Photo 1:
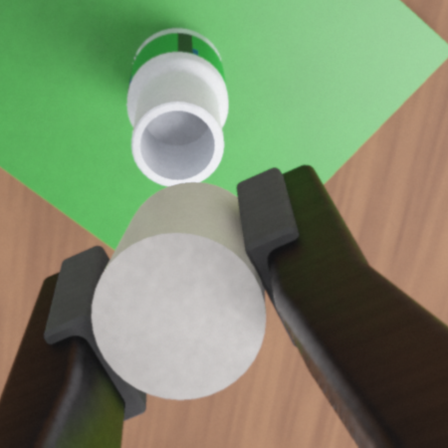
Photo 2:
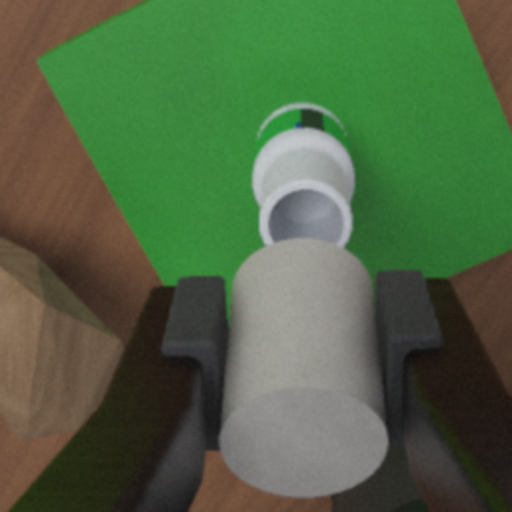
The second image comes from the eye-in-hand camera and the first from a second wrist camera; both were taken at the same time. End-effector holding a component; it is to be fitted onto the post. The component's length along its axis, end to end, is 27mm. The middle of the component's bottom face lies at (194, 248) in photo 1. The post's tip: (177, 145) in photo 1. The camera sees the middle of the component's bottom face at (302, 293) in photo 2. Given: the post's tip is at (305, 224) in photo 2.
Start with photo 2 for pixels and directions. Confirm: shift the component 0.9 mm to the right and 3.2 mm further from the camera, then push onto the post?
Not yet. Swing the component's rear end 12.8° nearer to the camera, pivoting on its leading end. Then make that move, and push it straight on.
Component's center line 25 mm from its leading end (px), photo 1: (179, 311)
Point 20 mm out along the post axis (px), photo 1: (177, 195)
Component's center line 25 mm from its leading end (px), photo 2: (303, 433)
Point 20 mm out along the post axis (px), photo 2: (308, 276)
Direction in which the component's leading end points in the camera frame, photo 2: [-0.02, -0.57, 0.82]
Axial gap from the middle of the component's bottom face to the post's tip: 32.0 mm
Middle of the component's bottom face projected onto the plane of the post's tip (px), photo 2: (299, 206)
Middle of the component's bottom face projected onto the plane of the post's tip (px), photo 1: (191, 159)
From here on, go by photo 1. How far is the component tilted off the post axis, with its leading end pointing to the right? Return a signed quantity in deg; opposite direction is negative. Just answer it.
4.5
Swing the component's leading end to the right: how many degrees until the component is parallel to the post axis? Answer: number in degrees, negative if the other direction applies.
-4.5
